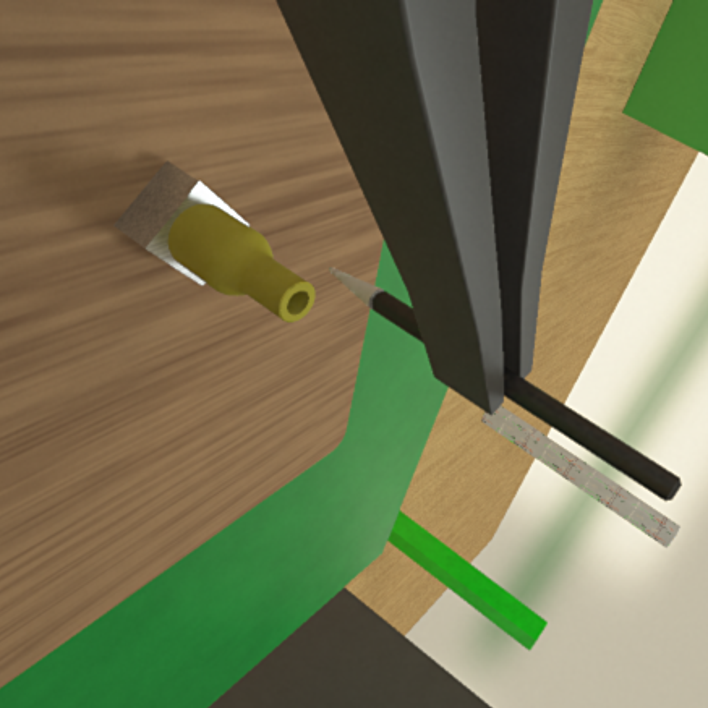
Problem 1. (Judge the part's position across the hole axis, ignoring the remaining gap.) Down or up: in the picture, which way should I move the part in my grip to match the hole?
down
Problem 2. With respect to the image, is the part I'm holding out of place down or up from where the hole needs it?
up
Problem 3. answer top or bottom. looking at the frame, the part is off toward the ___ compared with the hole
top
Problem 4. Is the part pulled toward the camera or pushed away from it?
pulled
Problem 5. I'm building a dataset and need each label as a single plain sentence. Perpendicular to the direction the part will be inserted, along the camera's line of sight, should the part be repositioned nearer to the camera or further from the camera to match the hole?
It should be repositioned further from the camera.
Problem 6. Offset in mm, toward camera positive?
25.9 mm
